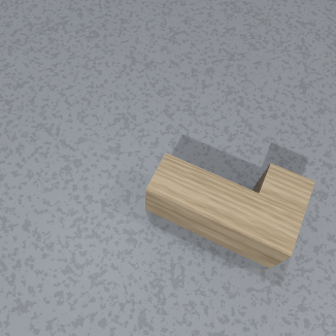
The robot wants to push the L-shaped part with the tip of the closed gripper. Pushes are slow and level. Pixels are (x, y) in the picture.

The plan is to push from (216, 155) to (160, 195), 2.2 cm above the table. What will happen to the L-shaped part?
It slides, and turns counterclockwise by about 25° (seen from above).
